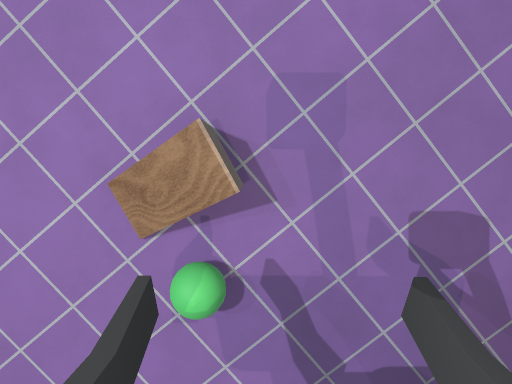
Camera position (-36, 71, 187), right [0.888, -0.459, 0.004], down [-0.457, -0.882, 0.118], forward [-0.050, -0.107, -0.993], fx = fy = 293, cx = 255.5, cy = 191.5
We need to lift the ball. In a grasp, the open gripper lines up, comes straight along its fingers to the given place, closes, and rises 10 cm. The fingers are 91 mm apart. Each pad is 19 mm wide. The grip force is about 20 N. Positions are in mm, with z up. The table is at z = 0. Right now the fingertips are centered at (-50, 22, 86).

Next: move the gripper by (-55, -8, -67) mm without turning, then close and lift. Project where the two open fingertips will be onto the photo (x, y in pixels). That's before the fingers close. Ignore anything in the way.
(119, 294) and (271, 294)

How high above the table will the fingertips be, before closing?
19 mm

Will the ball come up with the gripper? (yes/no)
yes

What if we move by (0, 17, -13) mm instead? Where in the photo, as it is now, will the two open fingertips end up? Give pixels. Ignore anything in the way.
(145, 245) and (373, 246)

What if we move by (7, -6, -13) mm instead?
(189, 285) and (412, 287)
